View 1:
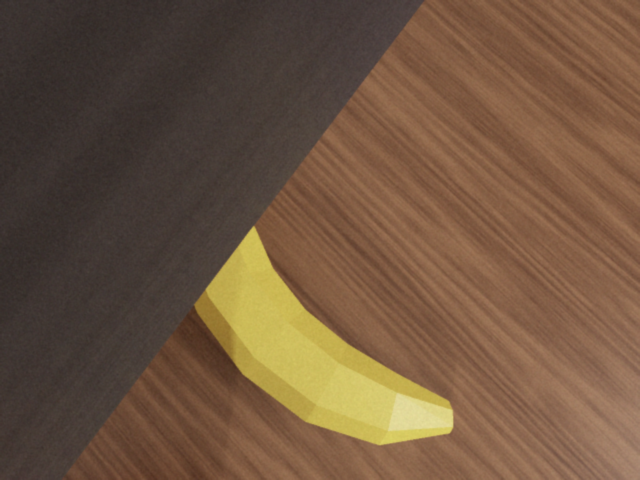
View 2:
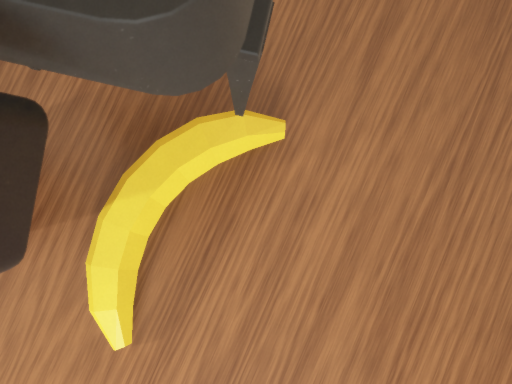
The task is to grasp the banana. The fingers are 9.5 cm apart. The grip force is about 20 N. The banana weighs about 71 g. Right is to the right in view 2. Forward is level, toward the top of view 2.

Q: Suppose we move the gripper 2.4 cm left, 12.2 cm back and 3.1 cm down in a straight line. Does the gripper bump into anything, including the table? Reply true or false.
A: false
